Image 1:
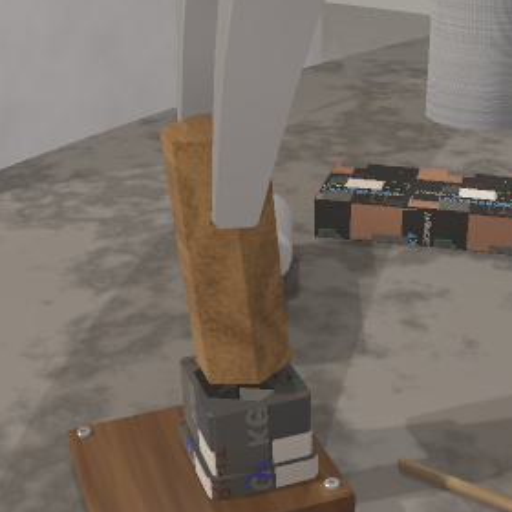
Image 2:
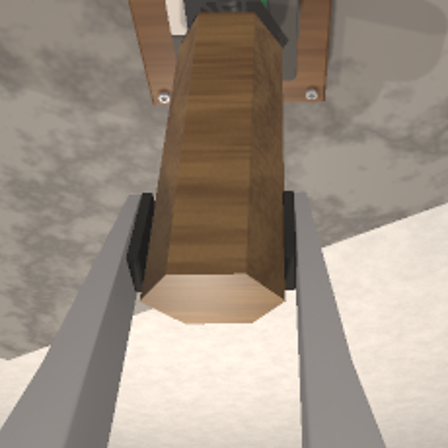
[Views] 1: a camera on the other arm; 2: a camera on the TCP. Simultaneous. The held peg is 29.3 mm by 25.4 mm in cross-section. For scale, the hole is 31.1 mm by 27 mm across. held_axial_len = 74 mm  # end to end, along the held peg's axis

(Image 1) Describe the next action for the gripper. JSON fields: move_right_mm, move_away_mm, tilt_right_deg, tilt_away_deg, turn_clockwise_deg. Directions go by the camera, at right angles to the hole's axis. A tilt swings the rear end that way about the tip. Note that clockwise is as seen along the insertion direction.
{"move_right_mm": -0.4, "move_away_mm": -1.3, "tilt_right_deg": 5, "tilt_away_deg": 0, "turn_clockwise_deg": 0}
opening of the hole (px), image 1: (242, 375)
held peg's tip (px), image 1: (243, 361)
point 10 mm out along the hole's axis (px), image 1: (241, 346)
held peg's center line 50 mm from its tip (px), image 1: (222, 206)
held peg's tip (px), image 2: (230, 48)
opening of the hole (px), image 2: (235, 41)
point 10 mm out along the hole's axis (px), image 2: (233, 63)
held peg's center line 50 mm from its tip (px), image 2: (219, 200)
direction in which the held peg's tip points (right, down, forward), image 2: [0.00, -0.79, 0.62]
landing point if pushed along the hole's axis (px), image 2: (230, 39)
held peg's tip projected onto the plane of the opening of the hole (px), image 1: (244, 373)

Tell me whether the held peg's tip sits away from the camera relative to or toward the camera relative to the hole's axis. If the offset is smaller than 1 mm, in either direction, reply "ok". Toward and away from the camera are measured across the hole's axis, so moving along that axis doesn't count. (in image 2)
ok
